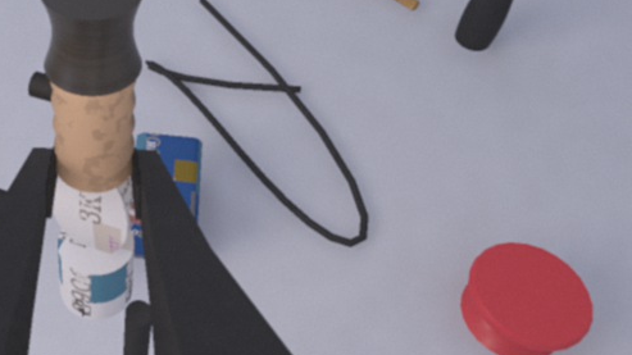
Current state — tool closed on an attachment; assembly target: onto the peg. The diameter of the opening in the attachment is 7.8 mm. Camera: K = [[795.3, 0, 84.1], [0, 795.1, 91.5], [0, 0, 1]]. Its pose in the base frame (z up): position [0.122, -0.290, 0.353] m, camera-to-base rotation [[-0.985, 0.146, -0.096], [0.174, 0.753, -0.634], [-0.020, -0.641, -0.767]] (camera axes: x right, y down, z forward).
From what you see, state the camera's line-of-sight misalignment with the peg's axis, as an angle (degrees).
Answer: 24°

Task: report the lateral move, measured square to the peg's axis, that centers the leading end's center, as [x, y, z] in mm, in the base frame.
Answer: [-10.0, 7.9, 0.0]

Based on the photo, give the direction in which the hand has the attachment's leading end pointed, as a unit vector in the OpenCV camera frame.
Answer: [0.02, 0.74, 0.67]

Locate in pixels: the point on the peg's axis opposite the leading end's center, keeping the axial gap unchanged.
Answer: (139, 309)

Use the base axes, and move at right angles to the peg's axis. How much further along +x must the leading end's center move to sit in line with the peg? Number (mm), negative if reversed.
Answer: -10.0

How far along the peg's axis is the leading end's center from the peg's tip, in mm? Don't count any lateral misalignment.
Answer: 2.1 mm

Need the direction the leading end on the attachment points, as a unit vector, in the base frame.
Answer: [0.03, 0.14, -0.99]

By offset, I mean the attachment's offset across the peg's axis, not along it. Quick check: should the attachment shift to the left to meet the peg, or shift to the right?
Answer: It should shift to the right.

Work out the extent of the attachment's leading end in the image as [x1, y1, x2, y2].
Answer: [60, 259, 132, 320]

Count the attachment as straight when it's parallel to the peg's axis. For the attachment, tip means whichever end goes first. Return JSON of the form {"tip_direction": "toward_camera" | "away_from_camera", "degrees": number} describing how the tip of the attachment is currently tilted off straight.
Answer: {"tip_direction": "toward_camera", "degrees": 8}

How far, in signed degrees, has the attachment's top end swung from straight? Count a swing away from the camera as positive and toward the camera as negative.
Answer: +8°

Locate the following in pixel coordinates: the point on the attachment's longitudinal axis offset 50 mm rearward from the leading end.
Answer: (94, 160)

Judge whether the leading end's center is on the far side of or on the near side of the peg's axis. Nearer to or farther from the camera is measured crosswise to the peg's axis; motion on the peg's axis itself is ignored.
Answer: far side

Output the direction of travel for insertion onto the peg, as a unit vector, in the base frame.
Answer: [0.00, 0.00, -1.00]

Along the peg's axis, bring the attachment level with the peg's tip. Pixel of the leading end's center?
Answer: (96, 292)

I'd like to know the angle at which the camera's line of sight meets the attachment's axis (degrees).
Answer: 34°

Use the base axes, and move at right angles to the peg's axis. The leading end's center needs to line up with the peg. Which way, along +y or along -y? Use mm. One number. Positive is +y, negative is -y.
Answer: 7.9

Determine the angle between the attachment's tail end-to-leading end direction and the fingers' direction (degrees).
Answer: 63°

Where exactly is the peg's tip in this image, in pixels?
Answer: (138, 313)

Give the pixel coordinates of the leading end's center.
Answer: (96, 288)
